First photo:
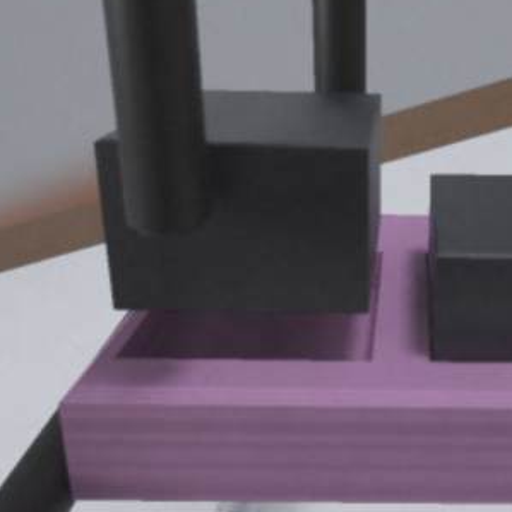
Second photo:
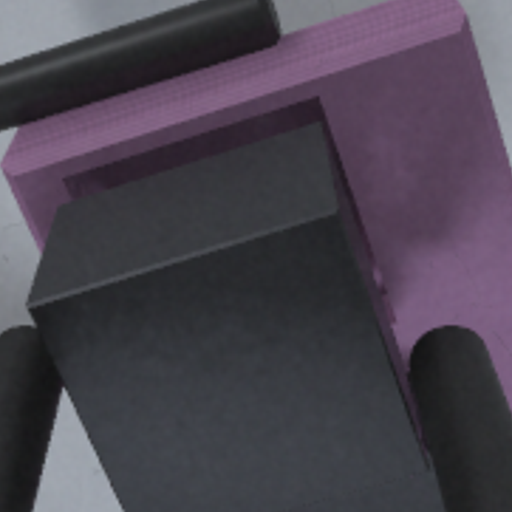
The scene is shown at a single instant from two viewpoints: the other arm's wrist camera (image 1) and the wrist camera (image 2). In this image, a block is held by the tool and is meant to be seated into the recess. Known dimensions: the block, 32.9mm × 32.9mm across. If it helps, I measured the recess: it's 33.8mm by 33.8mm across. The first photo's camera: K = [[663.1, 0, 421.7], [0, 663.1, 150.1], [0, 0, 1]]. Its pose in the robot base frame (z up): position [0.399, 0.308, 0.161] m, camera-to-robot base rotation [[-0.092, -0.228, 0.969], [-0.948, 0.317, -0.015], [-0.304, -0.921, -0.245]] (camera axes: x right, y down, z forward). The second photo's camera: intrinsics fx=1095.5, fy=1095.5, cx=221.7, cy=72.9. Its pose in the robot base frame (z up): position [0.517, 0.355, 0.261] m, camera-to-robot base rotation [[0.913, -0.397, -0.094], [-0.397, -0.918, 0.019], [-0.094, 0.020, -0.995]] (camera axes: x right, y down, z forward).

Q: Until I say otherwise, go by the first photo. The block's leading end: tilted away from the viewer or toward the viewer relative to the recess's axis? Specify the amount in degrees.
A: 0°
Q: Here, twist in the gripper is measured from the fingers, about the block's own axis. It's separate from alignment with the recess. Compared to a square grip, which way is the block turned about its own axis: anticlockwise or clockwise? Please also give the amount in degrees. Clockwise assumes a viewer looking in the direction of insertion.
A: 19° anticlockwise
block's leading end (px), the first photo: [268, 258]
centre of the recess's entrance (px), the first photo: [270, 296]
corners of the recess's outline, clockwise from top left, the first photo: [195, 249], [383, 252], [371, 361], [113, 358]
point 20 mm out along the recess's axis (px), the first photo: [264, 174]
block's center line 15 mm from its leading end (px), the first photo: [264, 165]
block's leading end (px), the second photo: [233, 278]
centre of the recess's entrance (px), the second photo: [233, 252]
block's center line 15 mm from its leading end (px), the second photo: [233, 348]
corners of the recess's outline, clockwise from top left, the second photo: [61, 178], [318, 95], [397, 323], [156, 393]
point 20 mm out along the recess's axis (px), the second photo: [233, 340]
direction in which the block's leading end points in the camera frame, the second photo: [0.01, -0.33, 0.94]
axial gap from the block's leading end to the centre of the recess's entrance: 6.5 mm
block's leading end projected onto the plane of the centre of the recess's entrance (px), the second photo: [233, 252]
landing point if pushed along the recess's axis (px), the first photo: [270, 296]
